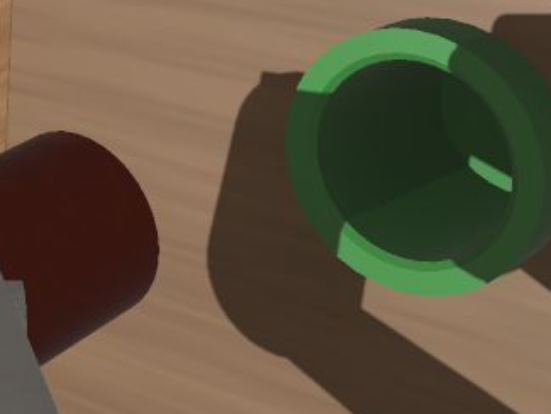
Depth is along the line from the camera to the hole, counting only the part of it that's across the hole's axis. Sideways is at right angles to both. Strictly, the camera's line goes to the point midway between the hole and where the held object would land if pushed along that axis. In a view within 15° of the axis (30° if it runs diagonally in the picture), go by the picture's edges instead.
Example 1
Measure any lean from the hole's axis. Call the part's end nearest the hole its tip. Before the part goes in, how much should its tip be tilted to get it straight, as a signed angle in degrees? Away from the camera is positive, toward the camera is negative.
+5°
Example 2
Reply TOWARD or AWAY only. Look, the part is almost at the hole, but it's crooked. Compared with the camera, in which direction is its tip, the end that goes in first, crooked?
TOWARD
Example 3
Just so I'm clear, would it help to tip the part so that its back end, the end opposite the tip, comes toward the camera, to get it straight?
Yes
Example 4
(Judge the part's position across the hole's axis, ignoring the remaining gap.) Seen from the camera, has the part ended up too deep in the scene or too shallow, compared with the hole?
Too deep
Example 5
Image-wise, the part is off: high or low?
High
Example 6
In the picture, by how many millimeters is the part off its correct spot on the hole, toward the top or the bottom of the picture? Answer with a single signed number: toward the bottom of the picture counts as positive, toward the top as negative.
-6.9 mm
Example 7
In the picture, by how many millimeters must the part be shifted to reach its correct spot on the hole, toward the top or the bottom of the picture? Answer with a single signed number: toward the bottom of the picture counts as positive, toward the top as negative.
+6.9 mm
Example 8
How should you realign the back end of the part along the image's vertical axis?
Tilt it up
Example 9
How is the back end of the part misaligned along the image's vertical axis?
Tilted down
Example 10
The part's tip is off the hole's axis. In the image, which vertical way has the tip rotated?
Up
